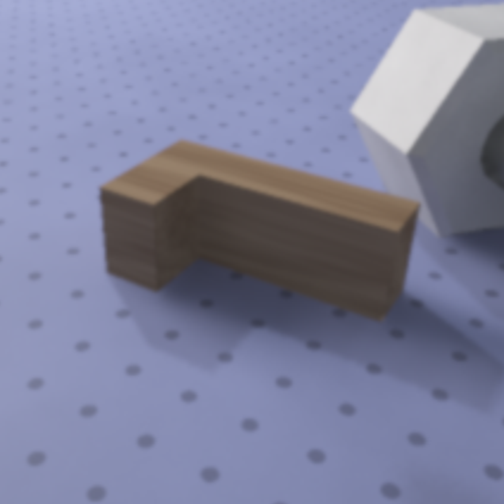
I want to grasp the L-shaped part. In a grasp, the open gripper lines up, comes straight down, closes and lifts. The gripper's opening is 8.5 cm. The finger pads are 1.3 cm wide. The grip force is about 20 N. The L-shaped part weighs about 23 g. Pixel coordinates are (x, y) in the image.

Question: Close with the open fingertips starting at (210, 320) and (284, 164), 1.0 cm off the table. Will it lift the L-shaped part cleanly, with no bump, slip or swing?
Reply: Yes.
